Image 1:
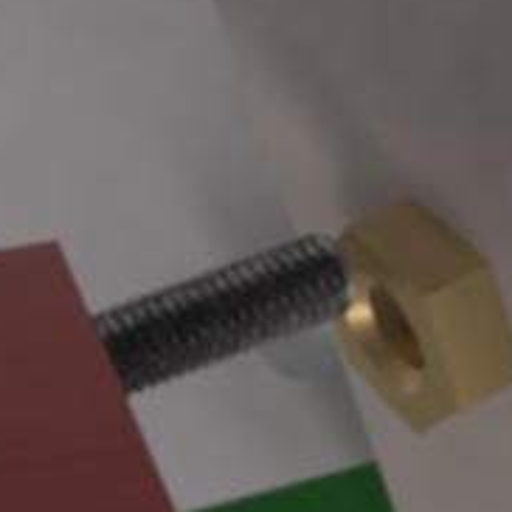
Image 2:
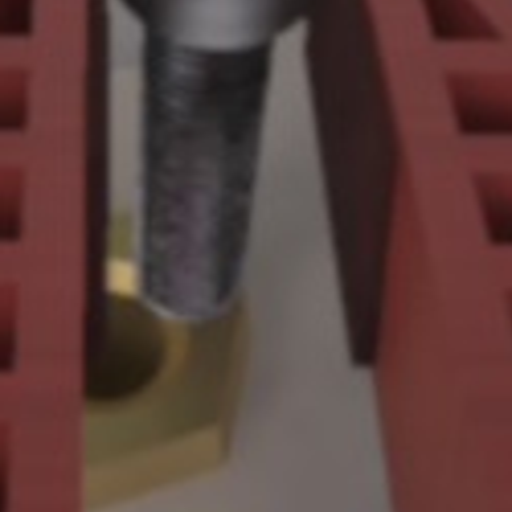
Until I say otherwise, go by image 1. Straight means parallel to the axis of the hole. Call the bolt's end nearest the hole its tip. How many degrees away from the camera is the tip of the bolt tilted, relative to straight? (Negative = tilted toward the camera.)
5°

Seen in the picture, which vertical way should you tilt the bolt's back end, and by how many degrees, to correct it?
Down, 6°

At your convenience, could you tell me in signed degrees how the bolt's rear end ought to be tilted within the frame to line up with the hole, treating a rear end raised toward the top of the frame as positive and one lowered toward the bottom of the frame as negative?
-6°

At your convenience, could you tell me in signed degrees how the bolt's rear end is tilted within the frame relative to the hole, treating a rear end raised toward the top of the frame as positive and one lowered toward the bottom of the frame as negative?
+6°

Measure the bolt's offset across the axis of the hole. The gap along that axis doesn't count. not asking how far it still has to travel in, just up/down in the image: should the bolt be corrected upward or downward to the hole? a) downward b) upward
a
